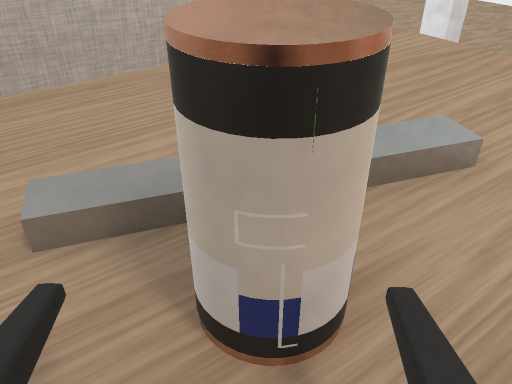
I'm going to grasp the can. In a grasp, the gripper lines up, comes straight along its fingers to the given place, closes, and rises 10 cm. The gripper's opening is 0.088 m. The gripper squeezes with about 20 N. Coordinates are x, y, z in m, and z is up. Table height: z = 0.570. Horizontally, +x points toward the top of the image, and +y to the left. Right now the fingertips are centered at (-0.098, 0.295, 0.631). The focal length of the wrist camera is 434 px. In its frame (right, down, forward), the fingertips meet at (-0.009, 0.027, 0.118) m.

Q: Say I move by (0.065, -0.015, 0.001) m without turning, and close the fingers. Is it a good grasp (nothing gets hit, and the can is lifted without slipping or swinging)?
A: Yes.

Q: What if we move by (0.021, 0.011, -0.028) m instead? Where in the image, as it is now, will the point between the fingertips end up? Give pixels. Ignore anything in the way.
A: (201, 303)
